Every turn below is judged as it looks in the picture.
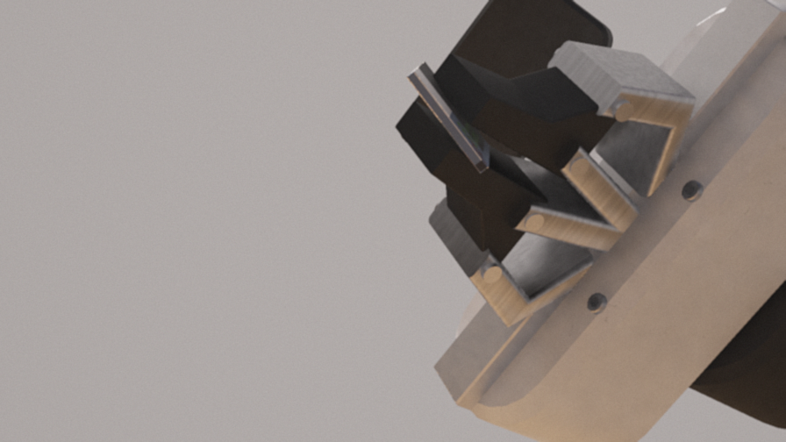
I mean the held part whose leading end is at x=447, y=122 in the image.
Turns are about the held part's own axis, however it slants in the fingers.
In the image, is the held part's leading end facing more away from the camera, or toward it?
toward
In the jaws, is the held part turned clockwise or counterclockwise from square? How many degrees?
15 degrees clockwise
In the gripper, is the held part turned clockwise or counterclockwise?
clockwise
